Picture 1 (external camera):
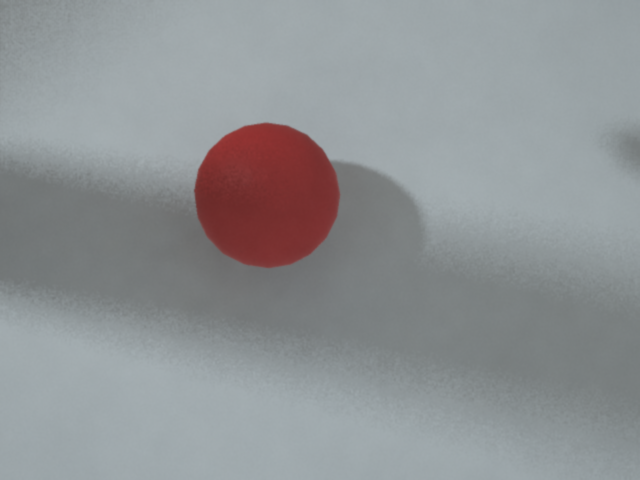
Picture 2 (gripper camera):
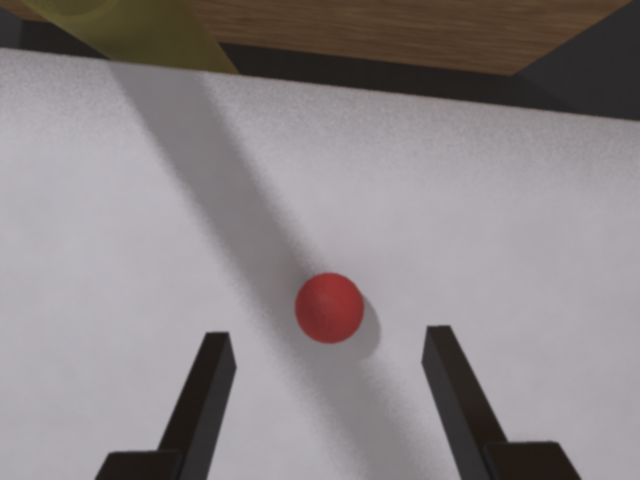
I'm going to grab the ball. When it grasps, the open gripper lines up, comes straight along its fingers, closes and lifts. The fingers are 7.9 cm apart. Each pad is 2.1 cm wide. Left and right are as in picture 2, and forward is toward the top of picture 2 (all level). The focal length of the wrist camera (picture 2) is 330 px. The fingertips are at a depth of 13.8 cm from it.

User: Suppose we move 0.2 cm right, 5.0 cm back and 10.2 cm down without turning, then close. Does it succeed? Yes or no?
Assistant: No

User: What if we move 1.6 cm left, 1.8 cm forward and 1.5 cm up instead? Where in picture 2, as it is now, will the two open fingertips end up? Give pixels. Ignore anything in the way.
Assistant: (178, 318) and (392, 312)

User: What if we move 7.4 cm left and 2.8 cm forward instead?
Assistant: (51, 281) and (243, 275)
